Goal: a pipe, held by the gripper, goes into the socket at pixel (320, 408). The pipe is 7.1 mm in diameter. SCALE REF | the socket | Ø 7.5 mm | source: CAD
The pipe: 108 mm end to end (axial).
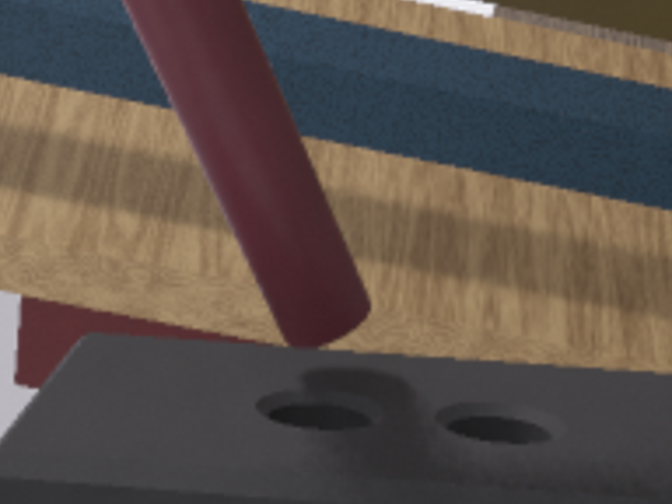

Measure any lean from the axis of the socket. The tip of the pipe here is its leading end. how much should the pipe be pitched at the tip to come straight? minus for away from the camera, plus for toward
+18°
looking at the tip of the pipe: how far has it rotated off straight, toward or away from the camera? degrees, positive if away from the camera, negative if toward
+18°
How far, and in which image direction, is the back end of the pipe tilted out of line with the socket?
24° to the left
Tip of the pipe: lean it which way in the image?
Left
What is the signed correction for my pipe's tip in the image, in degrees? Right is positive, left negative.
-24°
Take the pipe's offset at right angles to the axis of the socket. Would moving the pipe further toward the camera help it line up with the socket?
Yes
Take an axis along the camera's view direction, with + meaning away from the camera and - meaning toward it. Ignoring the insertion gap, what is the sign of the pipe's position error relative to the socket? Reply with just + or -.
+
